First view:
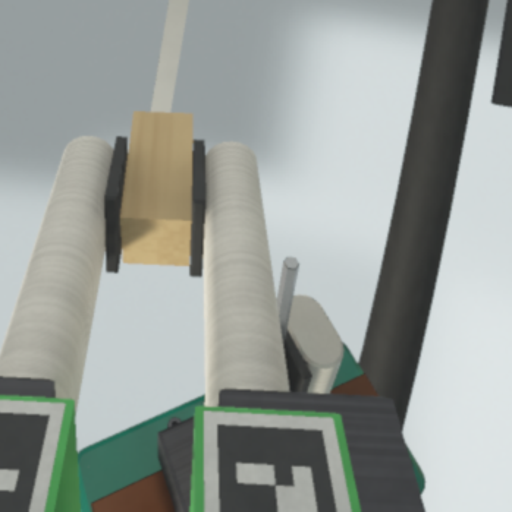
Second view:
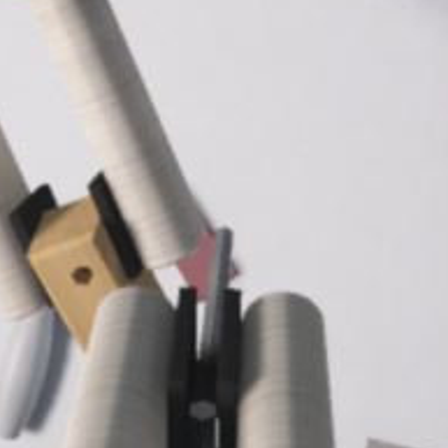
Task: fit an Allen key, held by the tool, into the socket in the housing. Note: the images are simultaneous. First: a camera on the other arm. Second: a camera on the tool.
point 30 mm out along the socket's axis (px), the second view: [48, 394]
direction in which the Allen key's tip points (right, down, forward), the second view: [0.06, -0.33, 0.94]
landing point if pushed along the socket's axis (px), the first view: [294, 248]
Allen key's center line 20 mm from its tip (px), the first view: [281, 316]
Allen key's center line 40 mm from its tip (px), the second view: [206, 393]
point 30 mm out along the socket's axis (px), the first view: [163, 312]
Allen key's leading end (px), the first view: [291, 262]

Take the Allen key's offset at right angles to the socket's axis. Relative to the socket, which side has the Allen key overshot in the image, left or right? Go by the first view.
Right

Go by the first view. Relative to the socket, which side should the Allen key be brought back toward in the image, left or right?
Left
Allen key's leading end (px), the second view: [224, 234]
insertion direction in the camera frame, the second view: [0.05, -0.37, 0.93]
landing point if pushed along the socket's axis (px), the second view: [225, 218]
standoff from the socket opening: 5 mm
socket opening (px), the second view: [83, 276]
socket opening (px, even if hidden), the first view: [163, 237]

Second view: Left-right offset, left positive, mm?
-22 mm
